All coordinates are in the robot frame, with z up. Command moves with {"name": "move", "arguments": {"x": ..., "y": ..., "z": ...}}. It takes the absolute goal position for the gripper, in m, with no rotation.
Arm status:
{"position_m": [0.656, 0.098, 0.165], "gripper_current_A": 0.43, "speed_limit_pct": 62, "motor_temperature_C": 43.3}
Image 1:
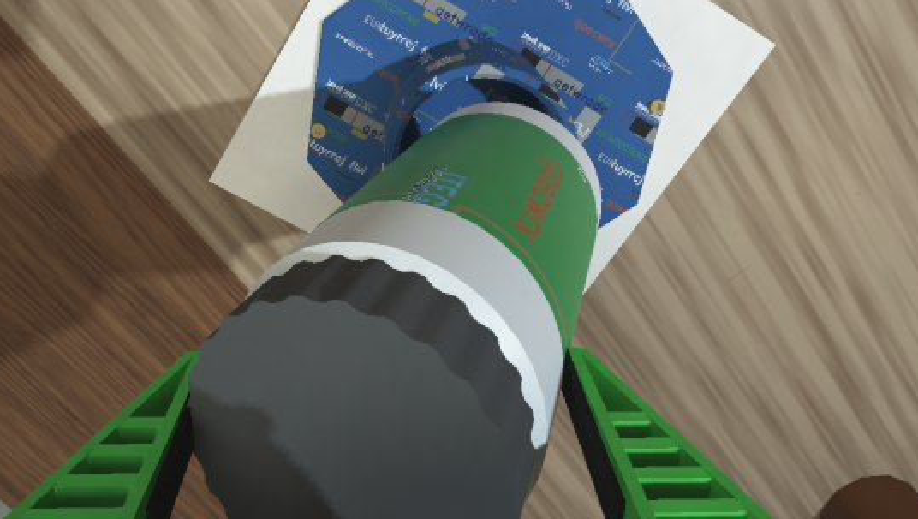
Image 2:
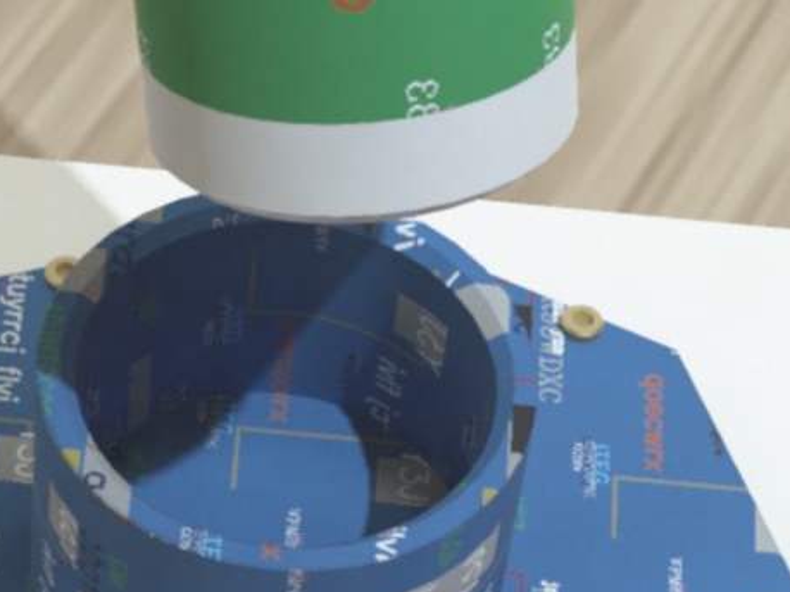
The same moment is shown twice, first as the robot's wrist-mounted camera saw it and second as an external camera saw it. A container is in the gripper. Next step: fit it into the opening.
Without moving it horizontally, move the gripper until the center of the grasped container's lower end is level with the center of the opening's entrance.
{"name": "move", "arguments": {"x": 0.656, "y": 0.098, "z": 0.123}}

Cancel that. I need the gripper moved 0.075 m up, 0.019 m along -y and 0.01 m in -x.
{"name": "move", "arguments": {"x": 0.646, "y": 0.079, "z": 0.240}}
